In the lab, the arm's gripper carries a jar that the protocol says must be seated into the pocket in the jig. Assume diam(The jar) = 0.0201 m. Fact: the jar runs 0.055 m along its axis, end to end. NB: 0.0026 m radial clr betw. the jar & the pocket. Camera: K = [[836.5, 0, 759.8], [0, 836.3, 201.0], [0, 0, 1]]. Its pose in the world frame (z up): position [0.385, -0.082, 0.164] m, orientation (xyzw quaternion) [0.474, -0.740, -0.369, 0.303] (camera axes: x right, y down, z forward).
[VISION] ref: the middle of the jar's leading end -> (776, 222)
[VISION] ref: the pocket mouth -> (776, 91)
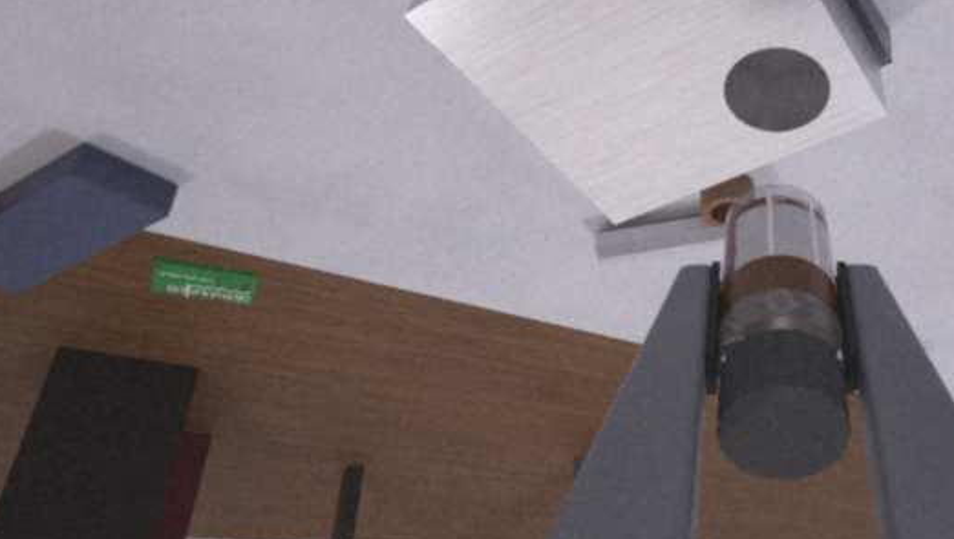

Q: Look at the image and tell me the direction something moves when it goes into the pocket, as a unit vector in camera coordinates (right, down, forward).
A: [0.01, -0.72, 0.70]
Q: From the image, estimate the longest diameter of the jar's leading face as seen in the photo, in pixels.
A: 81 px
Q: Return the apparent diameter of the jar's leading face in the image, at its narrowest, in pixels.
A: 68 px
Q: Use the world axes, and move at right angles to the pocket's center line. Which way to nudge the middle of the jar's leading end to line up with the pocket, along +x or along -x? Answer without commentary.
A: -x
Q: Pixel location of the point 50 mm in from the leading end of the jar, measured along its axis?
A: (782, 407)
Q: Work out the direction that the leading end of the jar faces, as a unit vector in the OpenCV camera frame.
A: [0.00, -0.52, 0.85]
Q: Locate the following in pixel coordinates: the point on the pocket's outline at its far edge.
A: (777, 132)
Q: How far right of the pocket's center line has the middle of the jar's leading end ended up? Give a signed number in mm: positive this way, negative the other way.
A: -0.4
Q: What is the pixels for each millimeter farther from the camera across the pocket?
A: 3.3
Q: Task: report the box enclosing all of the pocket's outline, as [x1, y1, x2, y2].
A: [723, 47, 830, 131]
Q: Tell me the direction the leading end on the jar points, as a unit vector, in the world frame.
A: [-0.43, 0.08, -0.90]
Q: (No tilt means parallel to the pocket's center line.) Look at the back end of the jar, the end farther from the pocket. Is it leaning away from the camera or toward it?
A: Toward it
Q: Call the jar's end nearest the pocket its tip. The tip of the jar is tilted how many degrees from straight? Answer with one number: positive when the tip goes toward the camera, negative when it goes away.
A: -14°
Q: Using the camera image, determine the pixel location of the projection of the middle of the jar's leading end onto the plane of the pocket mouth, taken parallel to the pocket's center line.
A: (775, 85)
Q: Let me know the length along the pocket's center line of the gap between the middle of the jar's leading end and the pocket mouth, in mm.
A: 43.8 mm
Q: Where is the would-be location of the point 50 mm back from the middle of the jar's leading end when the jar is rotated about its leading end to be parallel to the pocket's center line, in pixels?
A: (777, 456)
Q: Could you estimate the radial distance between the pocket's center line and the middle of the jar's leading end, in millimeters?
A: 1.9 mm
